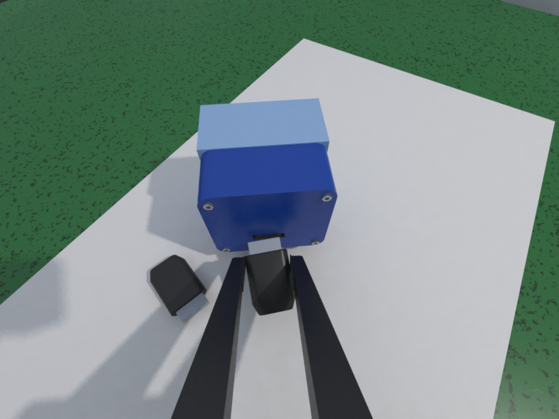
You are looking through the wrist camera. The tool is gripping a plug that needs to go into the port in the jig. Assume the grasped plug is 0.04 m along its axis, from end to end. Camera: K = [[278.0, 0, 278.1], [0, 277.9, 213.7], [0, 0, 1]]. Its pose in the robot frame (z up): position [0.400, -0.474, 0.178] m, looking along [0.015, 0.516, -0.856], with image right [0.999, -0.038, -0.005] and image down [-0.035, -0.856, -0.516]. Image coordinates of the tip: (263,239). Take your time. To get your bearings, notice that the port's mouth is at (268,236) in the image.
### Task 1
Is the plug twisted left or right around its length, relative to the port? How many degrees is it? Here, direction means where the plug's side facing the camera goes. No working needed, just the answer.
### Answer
right, 2°
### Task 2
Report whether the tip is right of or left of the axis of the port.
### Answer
left
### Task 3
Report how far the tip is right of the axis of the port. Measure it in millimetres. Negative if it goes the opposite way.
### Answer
-3
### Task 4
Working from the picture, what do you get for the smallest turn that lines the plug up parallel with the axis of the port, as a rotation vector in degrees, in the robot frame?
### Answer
[-23, -1, -6]
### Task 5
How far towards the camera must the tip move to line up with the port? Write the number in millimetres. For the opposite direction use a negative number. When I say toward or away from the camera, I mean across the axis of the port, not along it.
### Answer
0
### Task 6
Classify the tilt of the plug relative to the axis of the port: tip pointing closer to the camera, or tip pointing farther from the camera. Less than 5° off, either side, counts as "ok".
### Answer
closer
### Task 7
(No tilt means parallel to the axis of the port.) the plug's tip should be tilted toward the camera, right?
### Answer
no
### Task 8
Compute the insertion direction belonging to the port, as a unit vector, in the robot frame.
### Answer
[-0.05, 1.00, 0.00]
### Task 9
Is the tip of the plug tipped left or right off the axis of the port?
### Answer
left
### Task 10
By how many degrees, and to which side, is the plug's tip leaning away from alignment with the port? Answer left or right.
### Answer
6 degrees, left
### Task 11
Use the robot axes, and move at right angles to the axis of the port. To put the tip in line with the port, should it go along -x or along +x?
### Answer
+x
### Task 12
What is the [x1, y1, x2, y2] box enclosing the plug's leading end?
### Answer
[247, 236, 279, 243]
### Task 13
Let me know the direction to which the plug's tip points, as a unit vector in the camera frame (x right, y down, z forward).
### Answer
[-0.18, -0.97, 0.14]
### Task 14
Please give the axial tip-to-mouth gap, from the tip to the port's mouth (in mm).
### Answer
2 mm
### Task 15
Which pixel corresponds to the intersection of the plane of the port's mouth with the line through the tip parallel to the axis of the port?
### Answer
(263,236)
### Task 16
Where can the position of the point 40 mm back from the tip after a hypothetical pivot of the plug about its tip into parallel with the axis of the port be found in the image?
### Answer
(268,311)
